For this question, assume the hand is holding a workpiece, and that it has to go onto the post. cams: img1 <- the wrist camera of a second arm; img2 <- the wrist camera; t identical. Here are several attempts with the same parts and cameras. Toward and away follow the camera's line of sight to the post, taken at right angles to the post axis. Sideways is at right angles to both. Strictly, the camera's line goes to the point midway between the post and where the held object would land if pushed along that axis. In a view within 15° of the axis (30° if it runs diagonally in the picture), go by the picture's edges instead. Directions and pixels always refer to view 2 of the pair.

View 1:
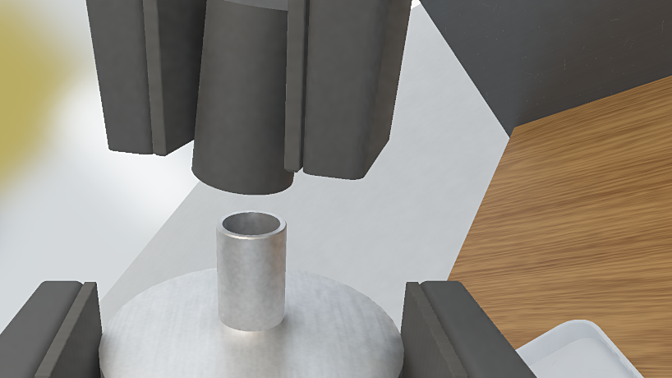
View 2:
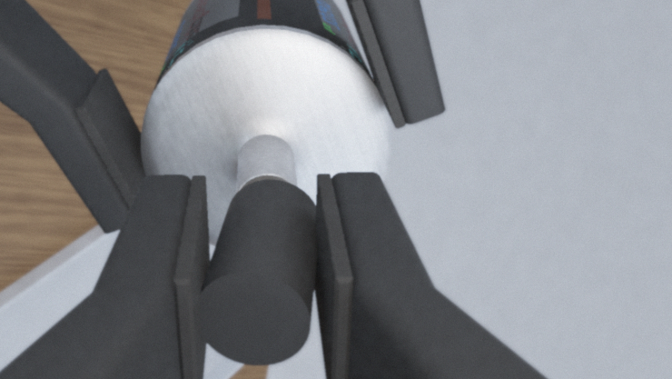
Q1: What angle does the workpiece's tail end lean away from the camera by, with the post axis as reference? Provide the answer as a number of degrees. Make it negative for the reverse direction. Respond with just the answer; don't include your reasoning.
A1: 0
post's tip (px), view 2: [267, 202]
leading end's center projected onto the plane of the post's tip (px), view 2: [272, 194]

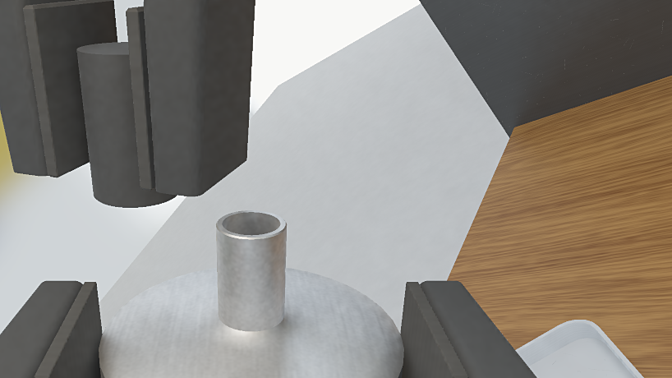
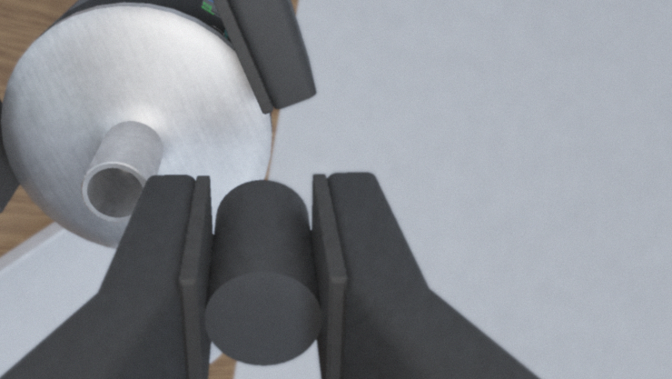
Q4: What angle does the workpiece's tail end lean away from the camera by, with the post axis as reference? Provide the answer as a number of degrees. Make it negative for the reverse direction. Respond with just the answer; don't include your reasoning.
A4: 0
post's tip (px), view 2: [115, 193]
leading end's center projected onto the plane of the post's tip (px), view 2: [262, 219]

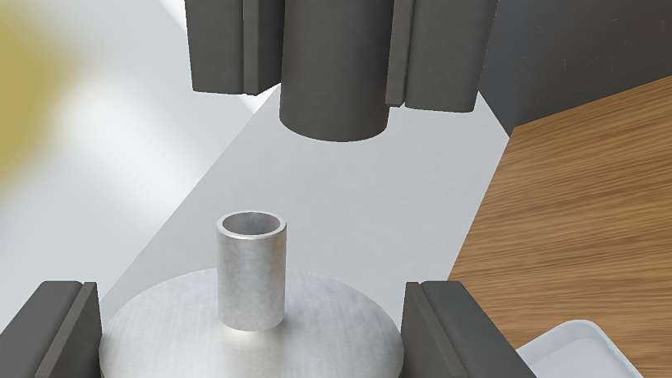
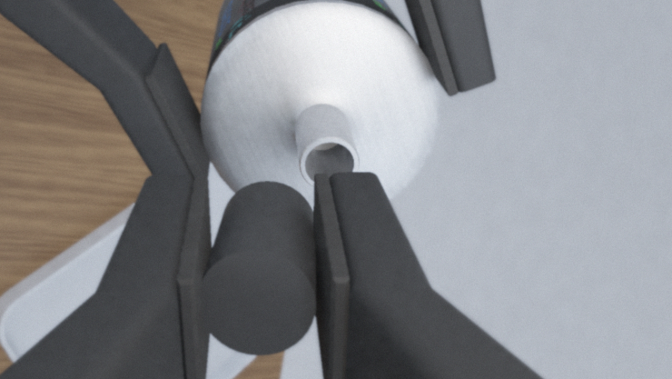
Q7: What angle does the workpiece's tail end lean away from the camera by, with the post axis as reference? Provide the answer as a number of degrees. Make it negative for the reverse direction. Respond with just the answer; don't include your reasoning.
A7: -8
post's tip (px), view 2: [329, 164]
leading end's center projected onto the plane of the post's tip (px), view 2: [267, 175]

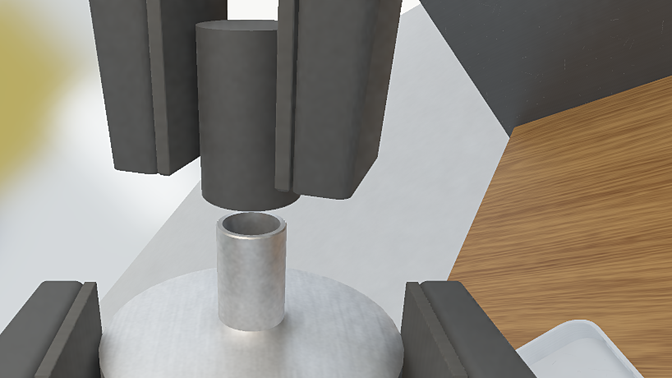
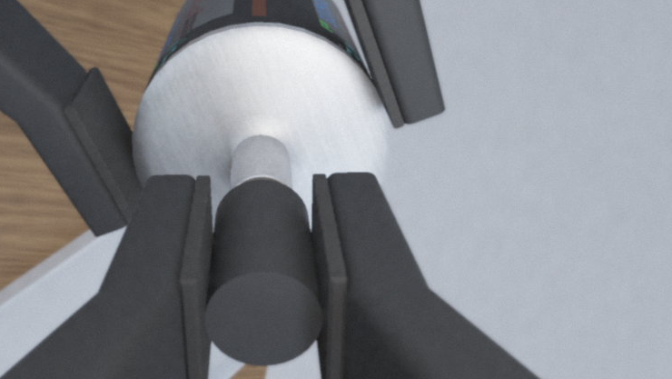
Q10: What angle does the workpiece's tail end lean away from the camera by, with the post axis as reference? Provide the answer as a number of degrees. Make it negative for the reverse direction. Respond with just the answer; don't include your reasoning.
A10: 0
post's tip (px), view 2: [261, 204]
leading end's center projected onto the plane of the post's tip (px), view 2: [261, 204]

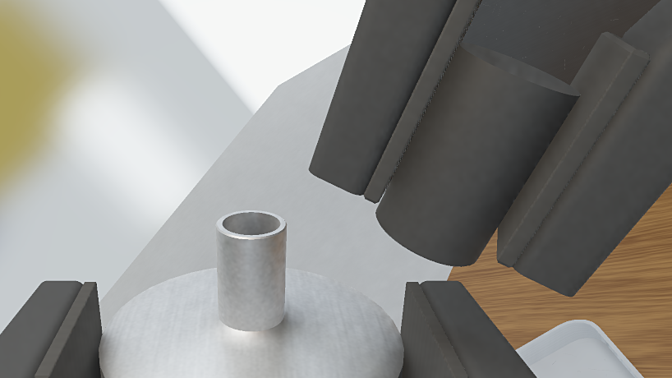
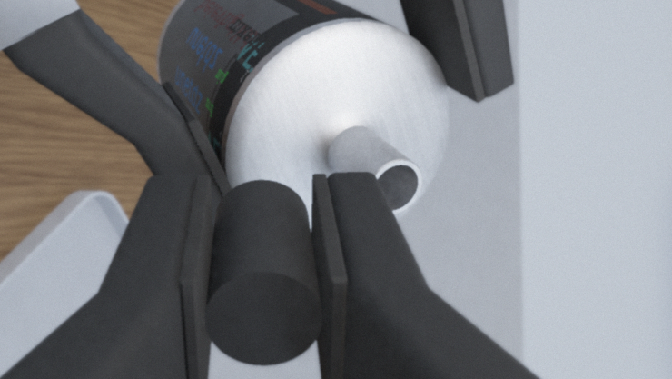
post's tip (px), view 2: [395, 188]
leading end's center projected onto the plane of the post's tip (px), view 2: [256, 212]

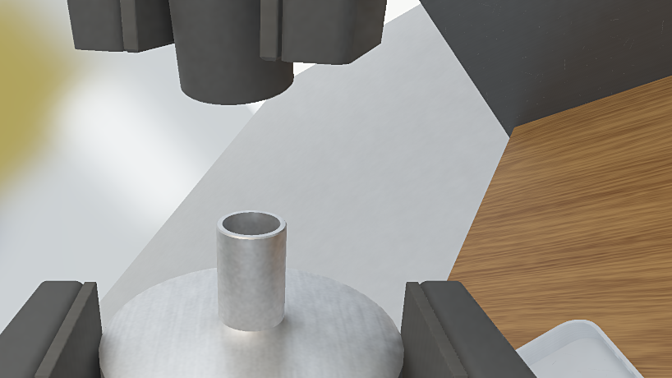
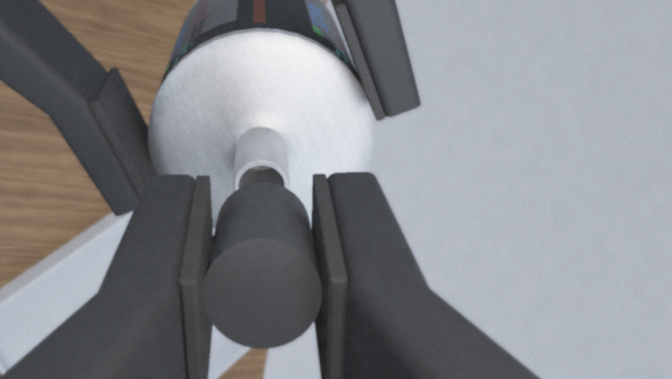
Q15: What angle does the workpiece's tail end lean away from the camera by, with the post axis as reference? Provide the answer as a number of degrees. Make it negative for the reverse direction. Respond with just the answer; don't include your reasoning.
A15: -12
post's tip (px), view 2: [261, 186]
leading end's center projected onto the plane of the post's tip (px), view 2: [262, 163]
